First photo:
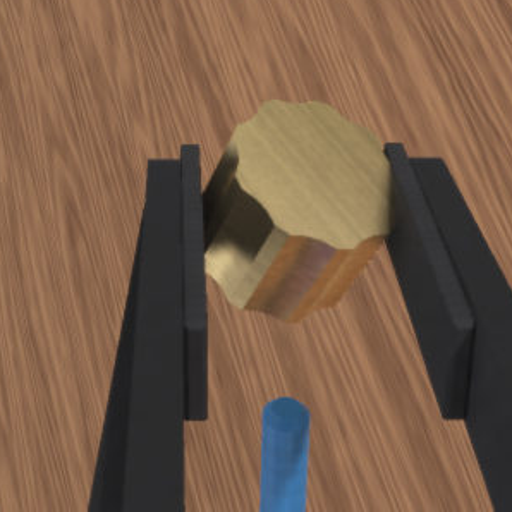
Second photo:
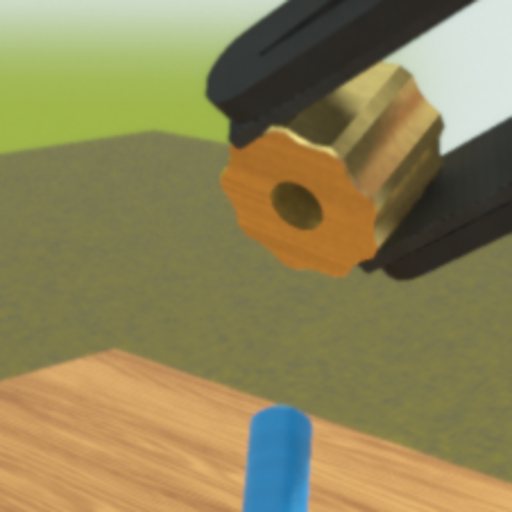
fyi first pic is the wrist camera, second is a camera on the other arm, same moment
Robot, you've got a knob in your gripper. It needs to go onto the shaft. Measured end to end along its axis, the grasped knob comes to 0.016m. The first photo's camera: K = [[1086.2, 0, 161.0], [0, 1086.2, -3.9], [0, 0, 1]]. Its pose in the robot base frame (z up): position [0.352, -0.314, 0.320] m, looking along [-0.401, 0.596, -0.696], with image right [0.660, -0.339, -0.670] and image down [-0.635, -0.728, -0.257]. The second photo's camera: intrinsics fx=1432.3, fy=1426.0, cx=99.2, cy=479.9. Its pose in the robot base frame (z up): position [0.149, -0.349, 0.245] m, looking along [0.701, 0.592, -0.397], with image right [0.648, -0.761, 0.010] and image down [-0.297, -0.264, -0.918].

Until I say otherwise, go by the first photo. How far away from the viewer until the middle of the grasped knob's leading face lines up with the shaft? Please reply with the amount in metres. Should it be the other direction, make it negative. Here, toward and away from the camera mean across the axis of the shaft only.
0.0029

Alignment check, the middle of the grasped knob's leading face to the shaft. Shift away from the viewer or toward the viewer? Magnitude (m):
Away, 0.0029 m

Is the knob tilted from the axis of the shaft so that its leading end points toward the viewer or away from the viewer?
Away

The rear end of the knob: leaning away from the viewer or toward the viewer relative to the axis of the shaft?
Toward
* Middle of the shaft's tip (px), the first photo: (286, 407)
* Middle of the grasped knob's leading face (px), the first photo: (269, 246)
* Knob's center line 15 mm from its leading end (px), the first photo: (314, 175)
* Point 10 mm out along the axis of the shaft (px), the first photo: (288, 347)
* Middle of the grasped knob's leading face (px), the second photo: (296, 206)
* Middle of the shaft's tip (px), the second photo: (281, 417)
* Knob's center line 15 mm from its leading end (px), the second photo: (360, 129)
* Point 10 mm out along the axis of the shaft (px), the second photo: (287, 345)
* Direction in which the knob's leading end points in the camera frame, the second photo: [-0.57, 0.69, -0.45]
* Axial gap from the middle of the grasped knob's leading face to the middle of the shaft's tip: 0.0276 m
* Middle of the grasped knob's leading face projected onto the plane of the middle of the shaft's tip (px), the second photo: (282, 392)
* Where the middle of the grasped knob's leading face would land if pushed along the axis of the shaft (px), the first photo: (264, 421)
